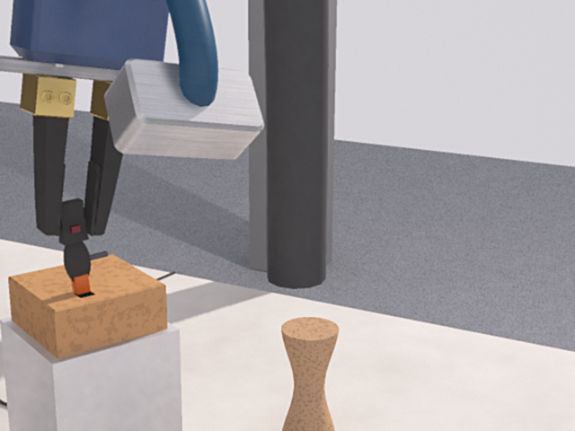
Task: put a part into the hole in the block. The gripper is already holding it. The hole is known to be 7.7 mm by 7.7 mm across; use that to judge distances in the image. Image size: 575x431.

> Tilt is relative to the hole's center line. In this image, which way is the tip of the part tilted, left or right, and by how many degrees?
Right, 5 degrees
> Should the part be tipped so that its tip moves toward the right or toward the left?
Its tip should move toward the left.
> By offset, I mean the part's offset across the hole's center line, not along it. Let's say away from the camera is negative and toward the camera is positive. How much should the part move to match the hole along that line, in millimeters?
+2 mm
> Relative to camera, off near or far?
Far
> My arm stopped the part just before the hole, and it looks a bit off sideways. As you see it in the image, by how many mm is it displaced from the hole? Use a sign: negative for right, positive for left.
+1 mm
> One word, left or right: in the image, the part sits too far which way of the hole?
left
